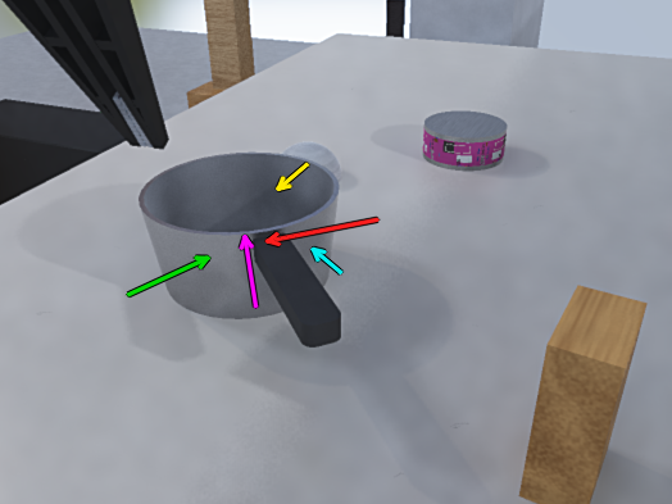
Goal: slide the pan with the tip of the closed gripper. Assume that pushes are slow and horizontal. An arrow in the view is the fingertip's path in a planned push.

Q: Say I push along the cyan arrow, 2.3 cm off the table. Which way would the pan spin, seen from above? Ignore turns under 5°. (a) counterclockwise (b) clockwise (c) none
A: a
